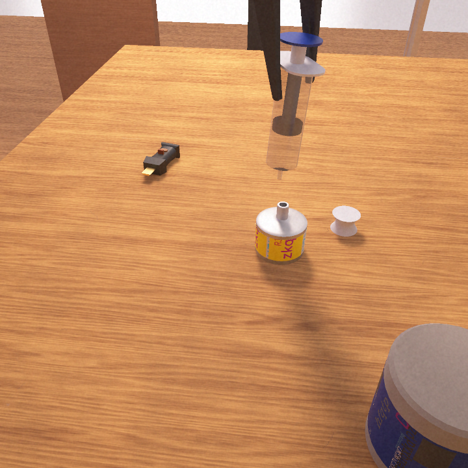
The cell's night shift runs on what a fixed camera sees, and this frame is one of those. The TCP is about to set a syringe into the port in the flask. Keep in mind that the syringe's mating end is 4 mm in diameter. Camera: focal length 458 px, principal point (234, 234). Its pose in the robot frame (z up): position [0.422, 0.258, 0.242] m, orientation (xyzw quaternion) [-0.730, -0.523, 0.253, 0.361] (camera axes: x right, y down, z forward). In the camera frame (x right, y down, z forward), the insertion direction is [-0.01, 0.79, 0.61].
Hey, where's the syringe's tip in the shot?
(279, 178)

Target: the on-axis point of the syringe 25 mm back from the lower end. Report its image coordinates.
(283, 149)

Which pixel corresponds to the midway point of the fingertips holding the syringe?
(294, 90)

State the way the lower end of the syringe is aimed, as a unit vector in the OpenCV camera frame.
[-0.07, 0.79, 0.61]

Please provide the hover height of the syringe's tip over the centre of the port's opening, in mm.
15.9

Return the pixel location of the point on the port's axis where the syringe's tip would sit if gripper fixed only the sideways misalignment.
(284, 187)

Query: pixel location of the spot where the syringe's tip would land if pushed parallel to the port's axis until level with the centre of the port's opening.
(277, 196)

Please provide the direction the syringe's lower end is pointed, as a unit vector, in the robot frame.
[-0.02, -0.06, -1.00]

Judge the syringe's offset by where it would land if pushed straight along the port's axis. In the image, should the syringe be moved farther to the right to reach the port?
Yes

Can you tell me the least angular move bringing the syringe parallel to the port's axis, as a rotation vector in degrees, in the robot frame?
[3, -1, 0]

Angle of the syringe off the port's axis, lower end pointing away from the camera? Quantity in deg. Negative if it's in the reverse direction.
-0.6

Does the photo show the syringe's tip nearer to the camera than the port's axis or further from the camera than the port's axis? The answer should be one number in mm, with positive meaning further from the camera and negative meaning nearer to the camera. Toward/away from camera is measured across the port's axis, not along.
11.5

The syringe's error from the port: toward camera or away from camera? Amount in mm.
Away from camera, 11.5 mm.

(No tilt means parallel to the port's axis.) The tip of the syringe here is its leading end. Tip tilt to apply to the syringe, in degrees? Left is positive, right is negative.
-3.5°

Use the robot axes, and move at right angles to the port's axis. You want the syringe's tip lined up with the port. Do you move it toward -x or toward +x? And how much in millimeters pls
12.4 mm +x

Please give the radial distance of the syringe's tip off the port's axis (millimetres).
12.4
